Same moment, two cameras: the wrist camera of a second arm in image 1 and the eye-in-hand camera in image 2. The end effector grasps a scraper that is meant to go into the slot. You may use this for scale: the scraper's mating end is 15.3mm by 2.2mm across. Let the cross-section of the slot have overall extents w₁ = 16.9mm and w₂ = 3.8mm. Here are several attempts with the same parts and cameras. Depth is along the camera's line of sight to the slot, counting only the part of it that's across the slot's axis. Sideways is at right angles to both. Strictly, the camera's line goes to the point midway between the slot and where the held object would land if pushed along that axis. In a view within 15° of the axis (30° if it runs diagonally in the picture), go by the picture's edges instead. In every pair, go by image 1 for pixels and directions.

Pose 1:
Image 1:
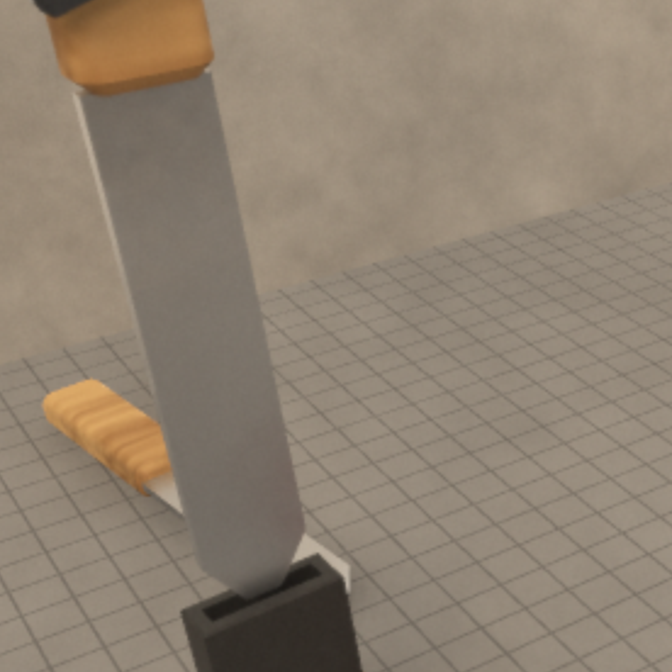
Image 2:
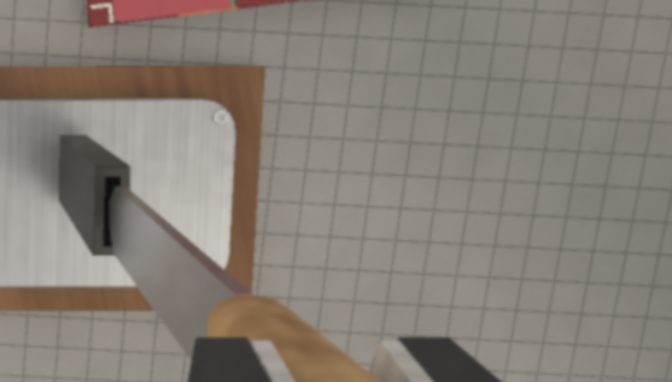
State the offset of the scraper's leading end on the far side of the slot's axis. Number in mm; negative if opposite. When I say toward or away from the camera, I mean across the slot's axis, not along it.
0.0
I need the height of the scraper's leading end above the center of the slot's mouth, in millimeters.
0.2

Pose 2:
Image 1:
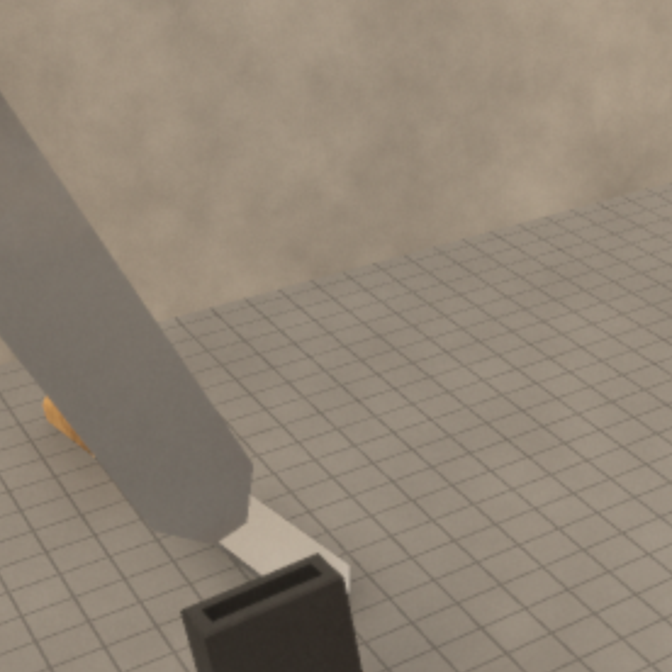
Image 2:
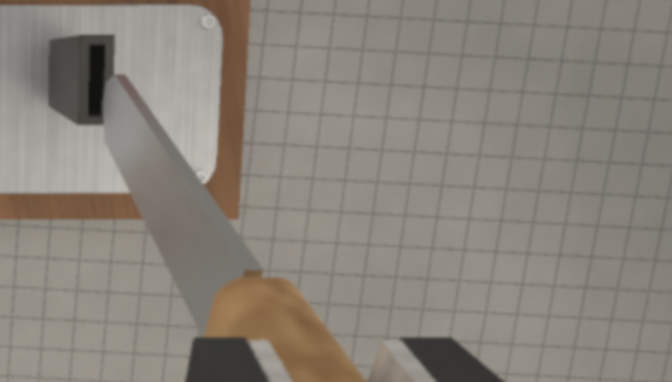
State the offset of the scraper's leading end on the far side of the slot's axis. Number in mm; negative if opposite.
-0.8
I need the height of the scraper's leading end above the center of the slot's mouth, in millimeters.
11.8

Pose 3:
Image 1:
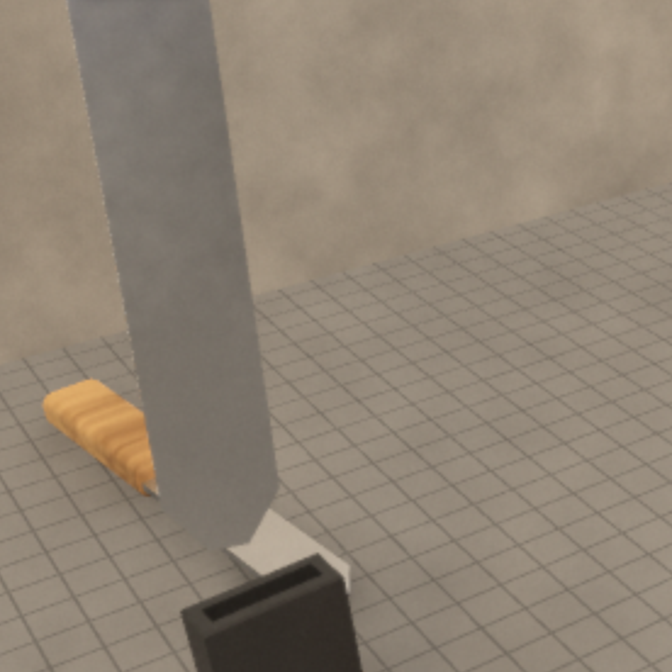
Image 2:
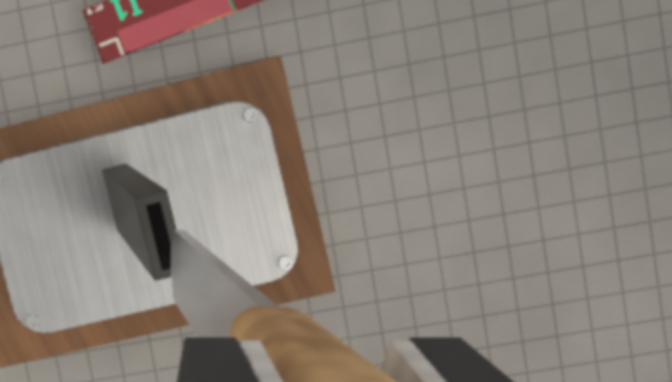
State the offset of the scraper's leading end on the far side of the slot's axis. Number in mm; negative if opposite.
-0.9
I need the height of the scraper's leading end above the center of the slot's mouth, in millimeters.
9.7

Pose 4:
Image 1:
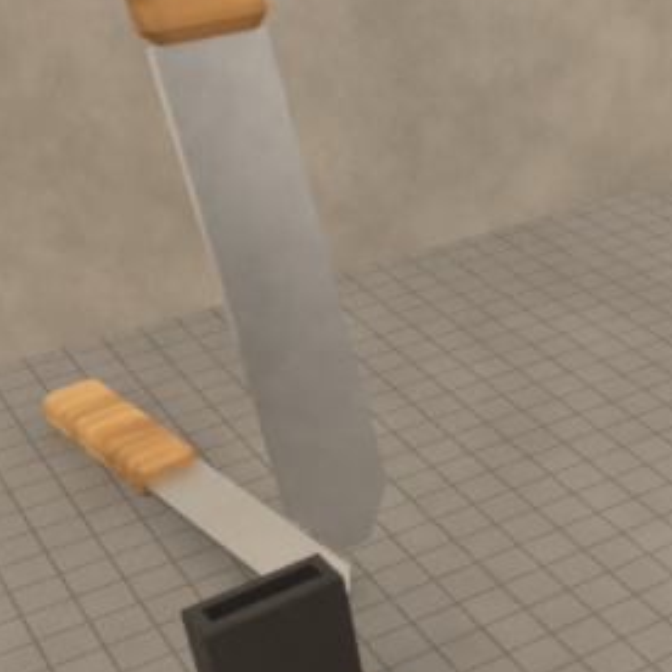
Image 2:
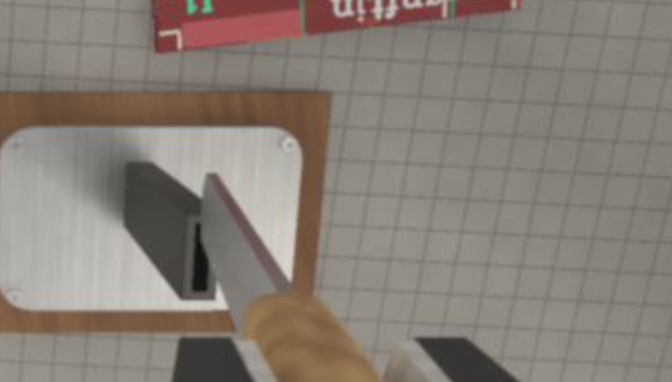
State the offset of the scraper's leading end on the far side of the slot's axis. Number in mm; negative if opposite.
+5.5
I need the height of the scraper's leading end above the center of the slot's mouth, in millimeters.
1.1

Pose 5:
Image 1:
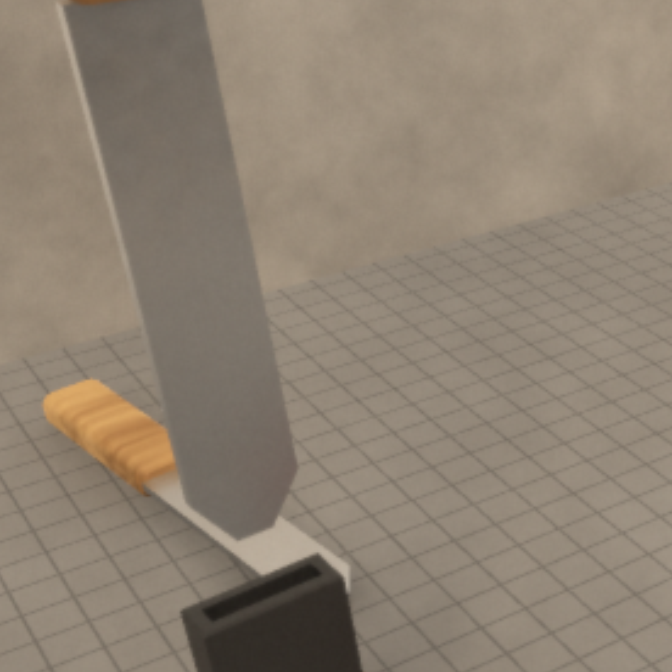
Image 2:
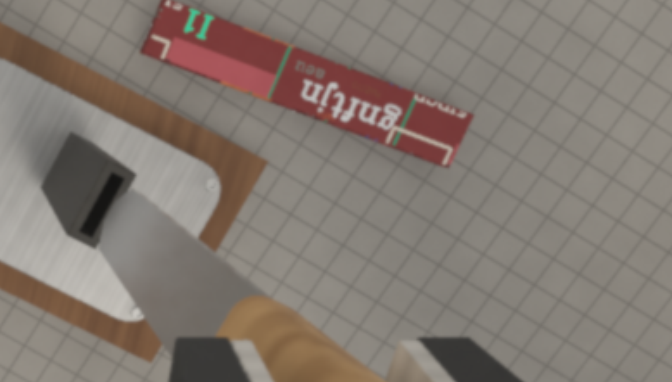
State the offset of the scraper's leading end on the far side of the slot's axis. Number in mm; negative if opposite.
+0.2
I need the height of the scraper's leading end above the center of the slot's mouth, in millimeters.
10.2
